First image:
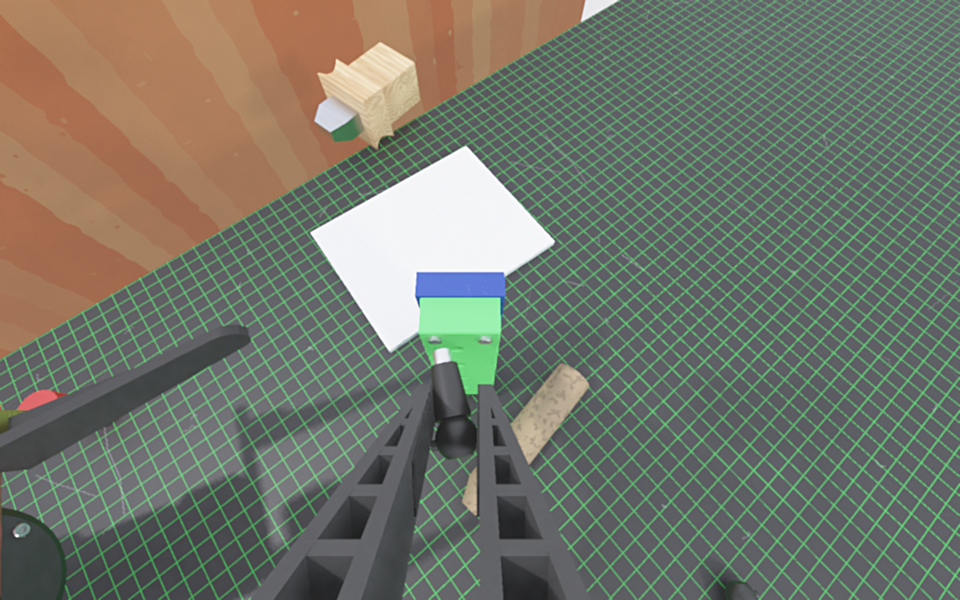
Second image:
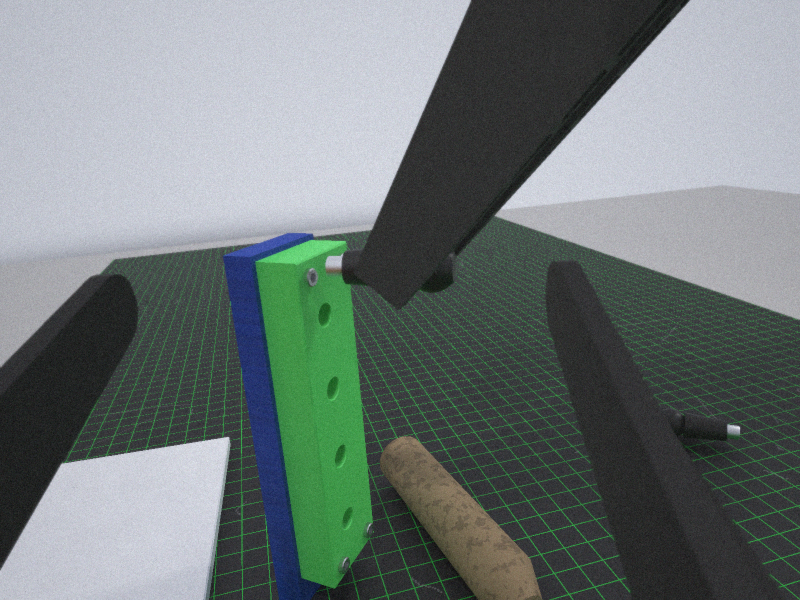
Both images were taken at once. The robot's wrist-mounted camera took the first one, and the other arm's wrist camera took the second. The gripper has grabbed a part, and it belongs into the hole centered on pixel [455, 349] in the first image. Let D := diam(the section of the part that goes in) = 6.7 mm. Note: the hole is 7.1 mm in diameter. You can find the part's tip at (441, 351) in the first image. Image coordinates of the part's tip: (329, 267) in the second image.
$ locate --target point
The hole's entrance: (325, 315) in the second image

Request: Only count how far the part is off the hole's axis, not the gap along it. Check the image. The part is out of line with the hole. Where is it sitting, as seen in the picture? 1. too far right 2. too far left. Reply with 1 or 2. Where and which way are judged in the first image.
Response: 2
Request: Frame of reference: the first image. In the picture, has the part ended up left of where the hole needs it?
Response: Yes
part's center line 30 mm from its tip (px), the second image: (431, 266)
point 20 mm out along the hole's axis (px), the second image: (383, 320)
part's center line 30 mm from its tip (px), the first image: (457, 437)
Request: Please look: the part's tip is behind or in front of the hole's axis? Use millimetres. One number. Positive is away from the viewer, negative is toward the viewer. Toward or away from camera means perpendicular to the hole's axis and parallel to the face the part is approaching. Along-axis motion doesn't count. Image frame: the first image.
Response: -16.1
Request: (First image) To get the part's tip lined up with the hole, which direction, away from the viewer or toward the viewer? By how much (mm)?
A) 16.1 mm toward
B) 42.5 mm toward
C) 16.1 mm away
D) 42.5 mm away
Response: C
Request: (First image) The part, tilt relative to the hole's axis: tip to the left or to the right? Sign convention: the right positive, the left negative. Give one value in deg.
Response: -12
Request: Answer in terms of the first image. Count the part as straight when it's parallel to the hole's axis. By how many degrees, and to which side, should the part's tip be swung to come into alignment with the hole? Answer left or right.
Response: 12 degrees, right
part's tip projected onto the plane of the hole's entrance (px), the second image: (312, 266)
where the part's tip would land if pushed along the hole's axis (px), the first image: (441, 336)
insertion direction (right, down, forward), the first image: [0.00, -0.92, 0.40]
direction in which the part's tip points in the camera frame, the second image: [-0.98, -0.01, 0.22]
